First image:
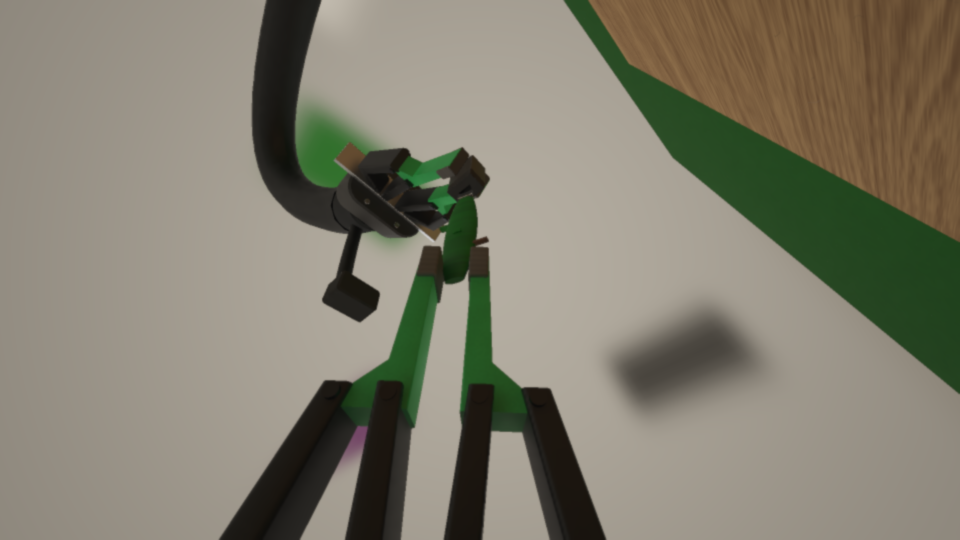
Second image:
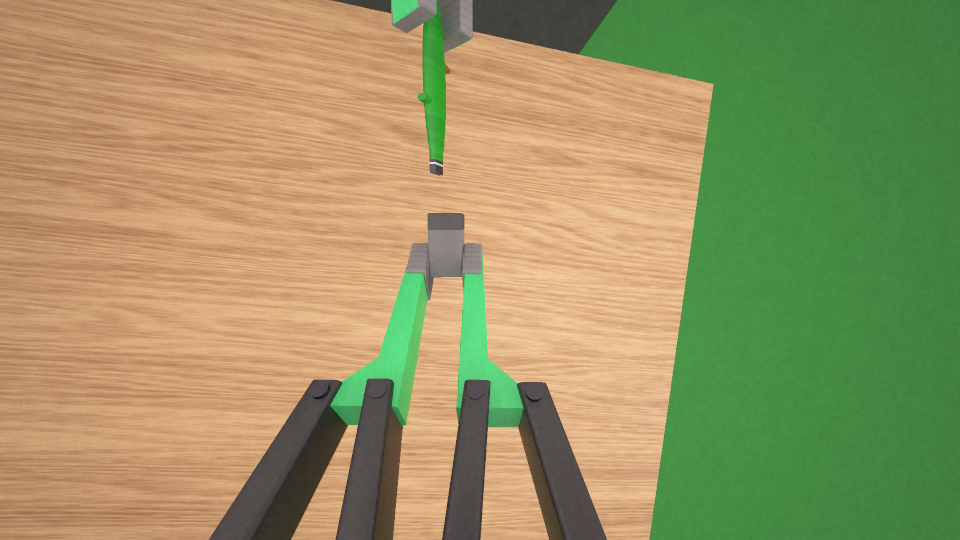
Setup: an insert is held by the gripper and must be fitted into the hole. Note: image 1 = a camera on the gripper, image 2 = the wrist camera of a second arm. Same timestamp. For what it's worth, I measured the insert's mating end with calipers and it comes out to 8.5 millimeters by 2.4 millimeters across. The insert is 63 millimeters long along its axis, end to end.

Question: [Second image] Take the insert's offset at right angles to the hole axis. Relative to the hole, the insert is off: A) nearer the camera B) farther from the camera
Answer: B
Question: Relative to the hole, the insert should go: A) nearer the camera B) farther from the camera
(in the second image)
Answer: A
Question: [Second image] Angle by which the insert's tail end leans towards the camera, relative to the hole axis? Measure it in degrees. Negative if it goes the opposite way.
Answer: 0.0
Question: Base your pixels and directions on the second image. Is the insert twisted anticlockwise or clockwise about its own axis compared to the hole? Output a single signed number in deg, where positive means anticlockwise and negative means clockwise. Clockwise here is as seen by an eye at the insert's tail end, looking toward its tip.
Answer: -17.3
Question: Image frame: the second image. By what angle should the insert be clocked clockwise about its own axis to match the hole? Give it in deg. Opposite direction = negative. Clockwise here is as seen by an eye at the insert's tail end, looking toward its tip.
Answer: -17.3
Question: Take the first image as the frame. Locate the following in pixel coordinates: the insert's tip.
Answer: (466, 194)
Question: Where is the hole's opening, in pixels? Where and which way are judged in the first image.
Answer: (465, 190)
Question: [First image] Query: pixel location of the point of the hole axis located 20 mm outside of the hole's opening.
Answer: (462, 209)
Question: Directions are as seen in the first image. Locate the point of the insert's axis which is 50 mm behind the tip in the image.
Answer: (457, 257)
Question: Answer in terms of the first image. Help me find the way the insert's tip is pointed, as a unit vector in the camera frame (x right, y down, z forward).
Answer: [0.04, -0.71, 0.71]
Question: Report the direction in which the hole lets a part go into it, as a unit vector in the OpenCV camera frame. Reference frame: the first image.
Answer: [0.04, -0.71, 0.71]
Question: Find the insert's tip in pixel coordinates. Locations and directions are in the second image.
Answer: (437, 174)
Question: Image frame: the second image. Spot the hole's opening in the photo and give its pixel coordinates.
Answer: (447, 213)
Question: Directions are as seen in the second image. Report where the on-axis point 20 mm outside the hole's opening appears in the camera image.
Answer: (446, 161)
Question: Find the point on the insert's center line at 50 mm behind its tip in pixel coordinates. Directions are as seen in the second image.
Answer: (433, 39)
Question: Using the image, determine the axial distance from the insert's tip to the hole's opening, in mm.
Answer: 15.9 mm
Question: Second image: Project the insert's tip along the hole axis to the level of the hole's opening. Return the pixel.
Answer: (438, 213)
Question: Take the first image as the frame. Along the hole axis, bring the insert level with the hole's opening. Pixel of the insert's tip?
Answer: (468, 179)
